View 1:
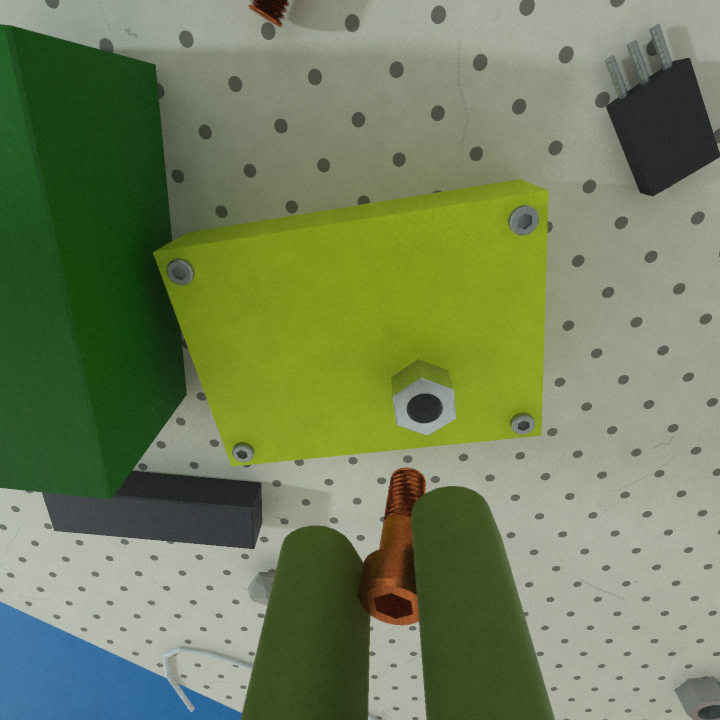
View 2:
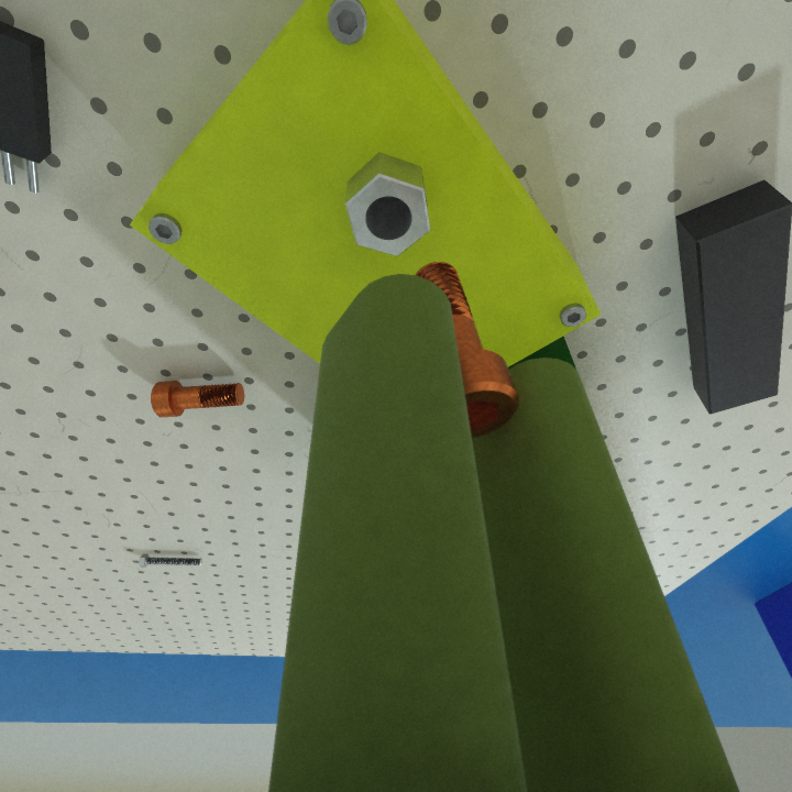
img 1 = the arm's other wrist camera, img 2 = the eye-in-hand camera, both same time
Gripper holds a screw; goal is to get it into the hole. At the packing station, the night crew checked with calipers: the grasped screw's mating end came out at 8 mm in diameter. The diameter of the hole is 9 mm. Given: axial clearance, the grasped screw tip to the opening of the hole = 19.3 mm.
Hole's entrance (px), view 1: x=424, y=408
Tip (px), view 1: x=408, y=480
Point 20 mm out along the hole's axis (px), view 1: x=432, y=461
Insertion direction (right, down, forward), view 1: [0.04, -0.46, 0.89]
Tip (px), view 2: x=435, y=279
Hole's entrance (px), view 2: x=388, y=218
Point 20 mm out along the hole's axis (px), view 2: x=390, y=277
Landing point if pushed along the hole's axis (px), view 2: x=427, y=223
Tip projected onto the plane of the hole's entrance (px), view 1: x=404, y=427

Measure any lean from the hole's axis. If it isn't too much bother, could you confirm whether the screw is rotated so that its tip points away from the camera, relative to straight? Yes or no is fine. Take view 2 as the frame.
No

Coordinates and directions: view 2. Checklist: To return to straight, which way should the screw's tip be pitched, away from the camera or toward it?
The tip should be pitched 5° away from the camera.

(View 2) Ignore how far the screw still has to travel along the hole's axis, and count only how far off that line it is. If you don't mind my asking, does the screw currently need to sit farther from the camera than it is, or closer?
closer

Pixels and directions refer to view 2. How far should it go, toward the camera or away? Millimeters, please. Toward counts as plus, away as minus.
+1.6 mm
